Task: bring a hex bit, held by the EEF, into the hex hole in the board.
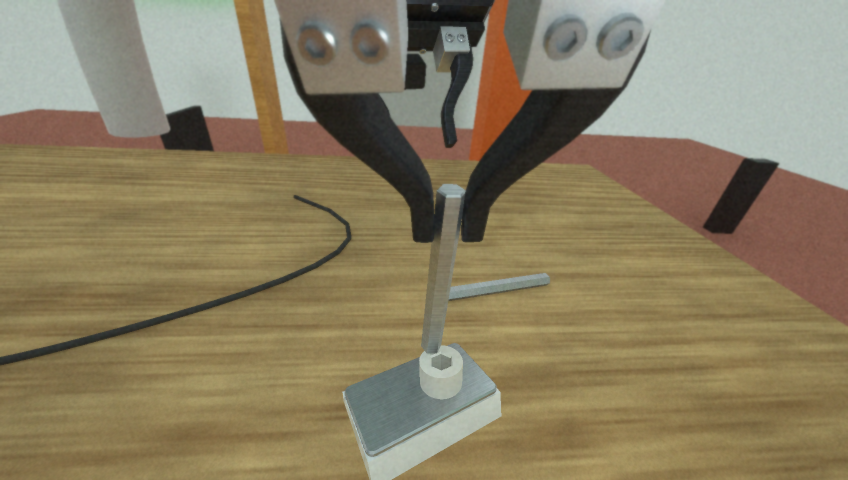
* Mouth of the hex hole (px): (441, 360)
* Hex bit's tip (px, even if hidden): (430, 346)
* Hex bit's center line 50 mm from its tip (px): (441, 265)
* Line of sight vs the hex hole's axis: 46 degrees
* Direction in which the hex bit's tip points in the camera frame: [-0.07, 0.80, 0.60]
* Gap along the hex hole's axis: 1.1 mm
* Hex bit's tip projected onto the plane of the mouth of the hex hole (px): (431, 348)
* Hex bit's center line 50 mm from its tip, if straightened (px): (429, 248)
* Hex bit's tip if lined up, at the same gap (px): (441, 358)
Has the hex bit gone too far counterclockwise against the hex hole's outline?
No
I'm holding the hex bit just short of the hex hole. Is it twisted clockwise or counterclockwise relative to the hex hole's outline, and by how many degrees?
Clockwise, 23 degrees.
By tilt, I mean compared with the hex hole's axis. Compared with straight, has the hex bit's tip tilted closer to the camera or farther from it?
Farther from the camera.
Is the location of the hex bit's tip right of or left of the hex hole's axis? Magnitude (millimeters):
Left, 4.5 mm
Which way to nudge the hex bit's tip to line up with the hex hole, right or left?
Right
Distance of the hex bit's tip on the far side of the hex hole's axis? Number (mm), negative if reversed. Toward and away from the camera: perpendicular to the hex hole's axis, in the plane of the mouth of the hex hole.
7.6
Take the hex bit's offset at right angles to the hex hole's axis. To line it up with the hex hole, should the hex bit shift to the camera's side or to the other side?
the camera's side
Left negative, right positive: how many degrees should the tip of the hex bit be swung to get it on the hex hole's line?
5°
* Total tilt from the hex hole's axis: 14 degrees
